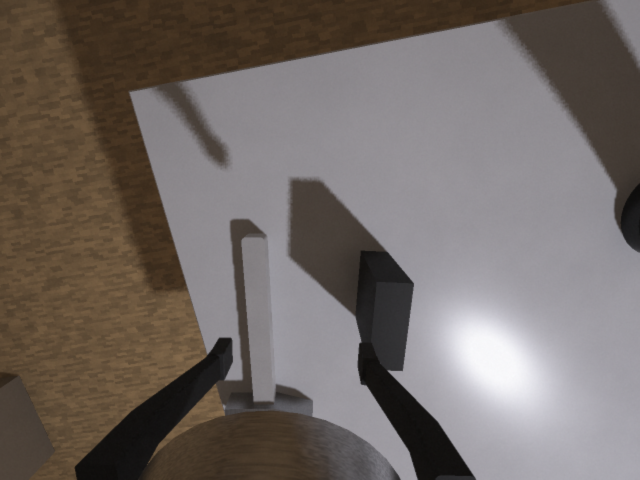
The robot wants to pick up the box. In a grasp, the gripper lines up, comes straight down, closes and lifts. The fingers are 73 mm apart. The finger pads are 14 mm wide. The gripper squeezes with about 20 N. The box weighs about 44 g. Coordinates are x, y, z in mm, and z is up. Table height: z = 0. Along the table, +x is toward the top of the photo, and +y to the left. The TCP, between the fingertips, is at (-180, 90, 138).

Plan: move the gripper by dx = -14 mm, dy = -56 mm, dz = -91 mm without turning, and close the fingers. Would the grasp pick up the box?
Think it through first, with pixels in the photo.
Open fingertips: (326, 303) and (407, 306)
Their height above the table: 46 mm
Way in: clear.
The fingers overlap it by 40 mm from their tips.
Width at the pads: 29 mm
Once gripped, the pads press on it about 5° from head-on.
Weight: about 44 g
Center of mass: (379, 303), 1 mm horizontally from the middle of where it's gripped
The pads can hold that.
Answer: Yes
